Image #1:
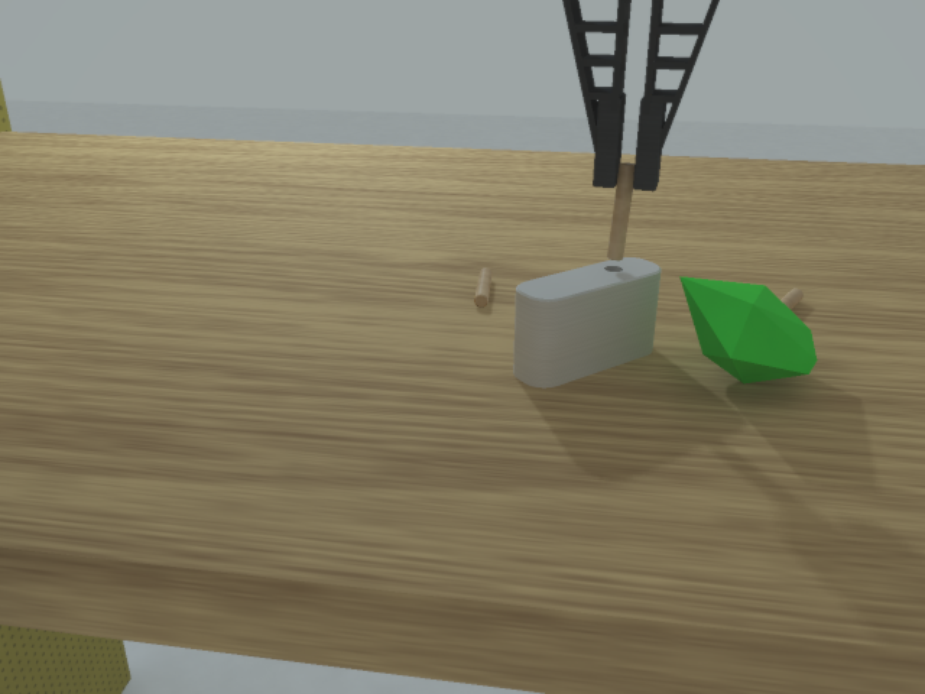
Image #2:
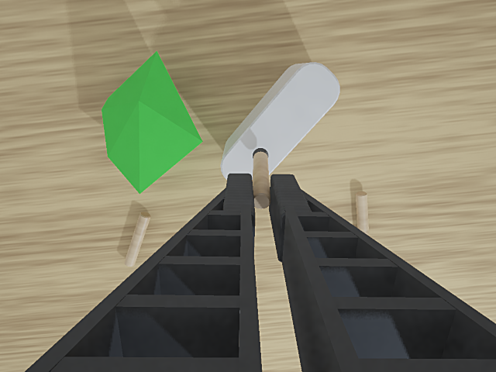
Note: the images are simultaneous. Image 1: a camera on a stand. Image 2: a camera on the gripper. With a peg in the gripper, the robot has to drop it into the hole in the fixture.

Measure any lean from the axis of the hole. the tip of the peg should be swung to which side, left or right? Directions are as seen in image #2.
left

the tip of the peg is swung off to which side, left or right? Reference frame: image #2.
right

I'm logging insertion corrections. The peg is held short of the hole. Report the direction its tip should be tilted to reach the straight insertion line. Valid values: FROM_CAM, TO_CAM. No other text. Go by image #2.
FROM_CAM

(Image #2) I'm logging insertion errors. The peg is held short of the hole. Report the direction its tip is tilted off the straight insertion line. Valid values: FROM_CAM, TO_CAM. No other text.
TO_CAM
